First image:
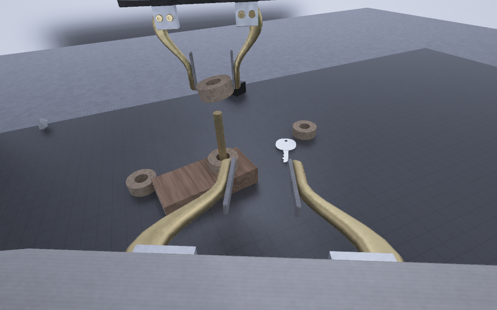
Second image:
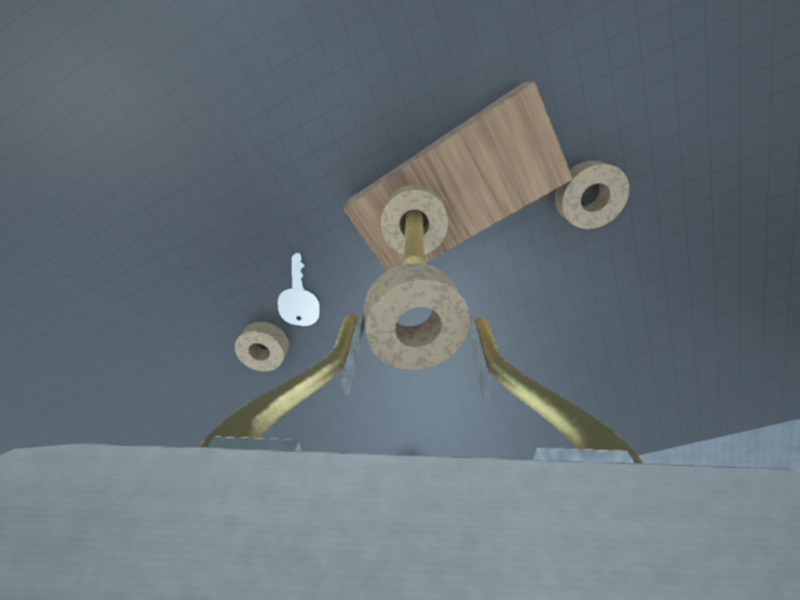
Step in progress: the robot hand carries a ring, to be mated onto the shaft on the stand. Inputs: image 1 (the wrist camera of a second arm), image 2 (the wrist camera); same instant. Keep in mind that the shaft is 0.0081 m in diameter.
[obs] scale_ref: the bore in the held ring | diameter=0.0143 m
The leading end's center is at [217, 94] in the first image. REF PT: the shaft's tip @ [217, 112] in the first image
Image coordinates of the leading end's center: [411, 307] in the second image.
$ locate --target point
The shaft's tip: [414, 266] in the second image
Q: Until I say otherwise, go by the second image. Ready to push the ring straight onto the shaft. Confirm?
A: No. Swing the ring's back end 10° left, pivoting on its leading end. Shift the ring 8.7 mm to the near side. Then slide it straight on.
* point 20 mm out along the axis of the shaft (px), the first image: [214, 92]
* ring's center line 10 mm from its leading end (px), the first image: [214, 84]
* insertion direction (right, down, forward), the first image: [0.04, 0.80, 0.60]
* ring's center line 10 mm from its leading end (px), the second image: [417, 323]
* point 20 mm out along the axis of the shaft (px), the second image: [413, 292]
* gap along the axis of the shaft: 13.9 mm
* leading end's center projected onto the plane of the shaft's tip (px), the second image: [412, 289]
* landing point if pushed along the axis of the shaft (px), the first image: [218, 108]
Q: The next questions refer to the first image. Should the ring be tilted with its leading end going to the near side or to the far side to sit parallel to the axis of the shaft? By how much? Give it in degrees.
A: far side, 2°
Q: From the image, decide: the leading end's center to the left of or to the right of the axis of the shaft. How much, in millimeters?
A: right, 2.1 mm
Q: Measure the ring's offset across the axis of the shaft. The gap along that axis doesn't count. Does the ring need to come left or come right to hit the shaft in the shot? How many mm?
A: Left, 2.1 mm
